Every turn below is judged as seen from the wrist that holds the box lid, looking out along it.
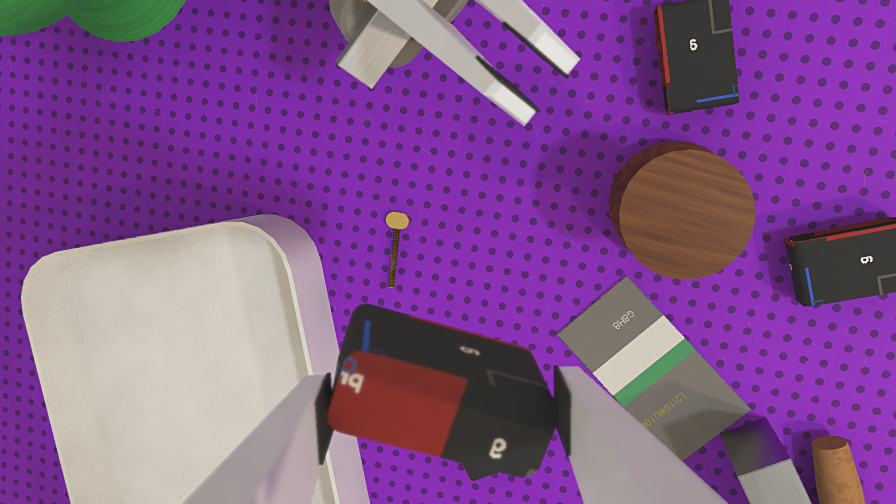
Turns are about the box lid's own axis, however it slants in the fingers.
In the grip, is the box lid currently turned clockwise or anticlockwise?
clockwise

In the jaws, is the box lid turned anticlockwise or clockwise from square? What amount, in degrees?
20° clockwise
